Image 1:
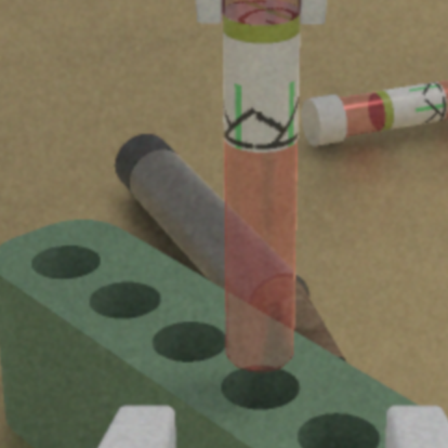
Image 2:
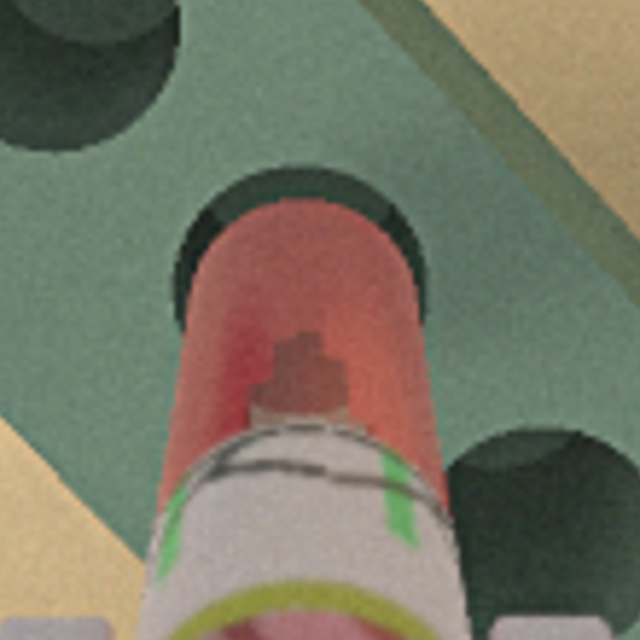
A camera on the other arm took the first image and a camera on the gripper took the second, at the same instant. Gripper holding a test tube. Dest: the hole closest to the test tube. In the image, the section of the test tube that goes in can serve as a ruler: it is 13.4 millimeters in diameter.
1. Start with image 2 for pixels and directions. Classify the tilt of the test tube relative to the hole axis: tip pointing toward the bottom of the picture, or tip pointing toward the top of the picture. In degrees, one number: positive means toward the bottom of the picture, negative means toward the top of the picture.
0
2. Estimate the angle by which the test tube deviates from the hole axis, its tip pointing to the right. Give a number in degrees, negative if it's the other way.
0
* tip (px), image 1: (259, 355)
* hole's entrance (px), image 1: (260, 386)
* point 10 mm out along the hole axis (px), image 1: (260, 345)
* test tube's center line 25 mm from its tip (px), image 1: (260, 244)
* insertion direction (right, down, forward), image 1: [-0.01, 0.87, 0.49]
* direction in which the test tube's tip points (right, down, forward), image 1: [-0.01, 0.87, 0.49]
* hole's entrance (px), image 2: (300, 291)
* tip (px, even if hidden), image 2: (303, 307)
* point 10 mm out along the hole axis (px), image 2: (300, 331)
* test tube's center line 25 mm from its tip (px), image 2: (303, 425)
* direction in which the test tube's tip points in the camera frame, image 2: [0.00, -0.25, 0.97]
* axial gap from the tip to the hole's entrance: 8.2 mm
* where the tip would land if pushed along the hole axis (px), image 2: (303, 275)
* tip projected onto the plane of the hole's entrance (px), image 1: (259, 389)
